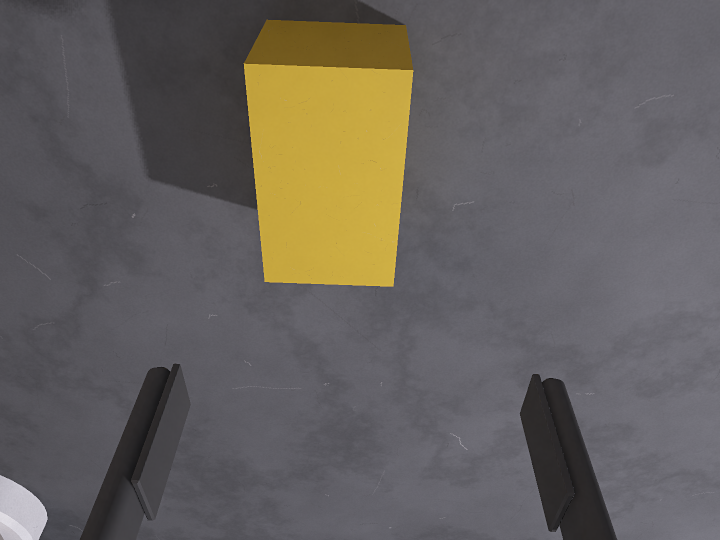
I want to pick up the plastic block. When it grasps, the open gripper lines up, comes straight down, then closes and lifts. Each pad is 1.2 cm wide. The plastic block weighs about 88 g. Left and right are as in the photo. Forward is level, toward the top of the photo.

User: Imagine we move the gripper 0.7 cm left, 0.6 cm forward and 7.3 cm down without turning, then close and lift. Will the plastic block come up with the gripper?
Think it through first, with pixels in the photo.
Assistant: Open fingertips: (223, 170) and (451, 177)
Their height above the table: 2.5 cm
Way in: clear.
The fingers overlap it by 1.2 cm from their tips.
Width at the pads: 3.9 cm
Once gripped, the pads press on it head-on.
Weight: about 88 g
Center of mass: (332, 158), 0.2 cm horizontally from the middle of where it's gripped
The pads can hold that.
Answer: Yes.

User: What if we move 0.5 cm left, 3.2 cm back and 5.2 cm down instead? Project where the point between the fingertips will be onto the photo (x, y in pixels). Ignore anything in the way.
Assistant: (343, 320)

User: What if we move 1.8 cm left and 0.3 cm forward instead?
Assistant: (262, 376)

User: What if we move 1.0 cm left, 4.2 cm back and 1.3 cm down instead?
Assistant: (317, 452)

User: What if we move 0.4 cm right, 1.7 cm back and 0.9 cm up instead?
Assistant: (375, 478)

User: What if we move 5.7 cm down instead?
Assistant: (360, 224)

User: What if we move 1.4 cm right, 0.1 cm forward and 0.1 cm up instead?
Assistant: (426, 392)

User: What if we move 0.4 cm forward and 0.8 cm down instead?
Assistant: (356, 344)

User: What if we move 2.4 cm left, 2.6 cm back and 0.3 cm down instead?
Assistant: (251, 450)
